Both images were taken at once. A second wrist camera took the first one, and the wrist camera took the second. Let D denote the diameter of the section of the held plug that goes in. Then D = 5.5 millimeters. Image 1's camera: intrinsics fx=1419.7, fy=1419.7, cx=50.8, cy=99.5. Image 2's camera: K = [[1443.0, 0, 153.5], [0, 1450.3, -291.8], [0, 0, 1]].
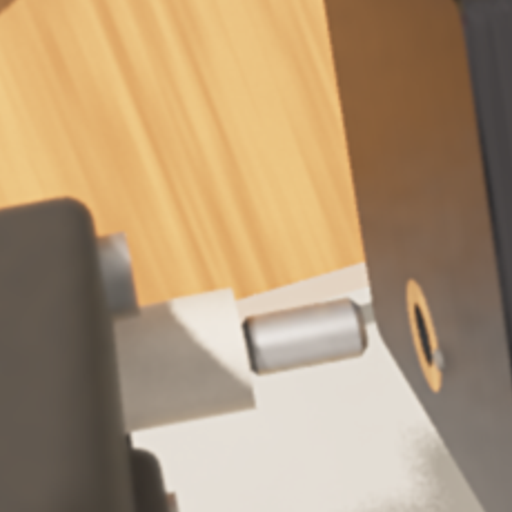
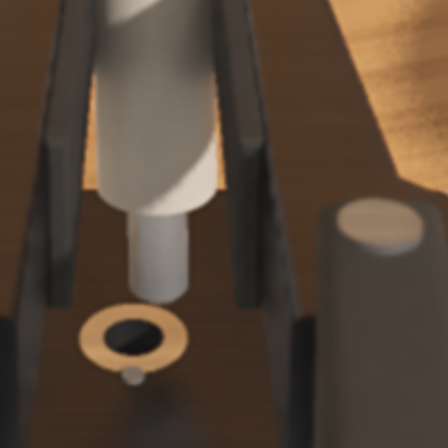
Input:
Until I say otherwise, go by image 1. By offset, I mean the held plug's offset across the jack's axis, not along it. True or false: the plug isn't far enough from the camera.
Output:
True
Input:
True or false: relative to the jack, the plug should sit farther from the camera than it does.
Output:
True
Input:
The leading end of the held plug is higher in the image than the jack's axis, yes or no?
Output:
yes
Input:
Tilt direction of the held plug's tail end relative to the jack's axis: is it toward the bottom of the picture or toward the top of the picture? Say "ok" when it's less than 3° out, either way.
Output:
ok
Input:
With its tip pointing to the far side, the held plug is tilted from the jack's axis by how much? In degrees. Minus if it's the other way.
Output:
-2
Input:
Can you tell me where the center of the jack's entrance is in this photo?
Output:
[423, 335]
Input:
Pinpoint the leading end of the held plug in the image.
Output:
[363, 325]
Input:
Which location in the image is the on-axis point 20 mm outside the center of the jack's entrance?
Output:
[207, 374]
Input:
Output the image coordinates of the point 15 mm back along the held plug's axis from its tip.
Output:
[200, 356]
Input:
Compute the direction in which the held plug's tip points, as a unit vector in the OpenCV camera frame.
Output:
[0.98, -0.20, -0.07]
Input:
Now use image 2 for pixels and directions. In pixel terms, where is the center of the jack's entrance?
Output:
[133, 337]
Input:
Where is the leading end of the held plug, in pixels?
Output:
[158, 292]
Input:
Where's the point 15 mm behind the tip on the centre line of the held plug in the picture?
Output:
[156, 143]
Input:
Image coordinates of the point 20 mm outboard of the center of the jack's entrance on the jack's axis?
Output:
[133, 143]
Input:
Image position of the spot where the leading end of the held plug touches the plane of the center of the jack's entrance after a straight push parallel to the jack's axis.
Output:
[158, 343]
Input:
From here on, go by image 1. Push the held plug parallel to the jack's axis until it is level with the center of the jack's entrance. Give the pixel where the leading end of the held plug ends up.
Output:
[422, 314]
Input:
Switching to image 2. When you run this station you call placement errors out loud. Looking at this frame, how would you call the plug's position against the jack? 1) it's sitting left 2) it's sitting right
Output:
2
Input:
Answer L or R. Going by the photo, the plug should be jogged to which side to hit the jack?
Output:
L
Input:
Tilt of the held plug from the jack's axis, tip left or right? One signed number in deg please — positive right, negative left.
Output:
1
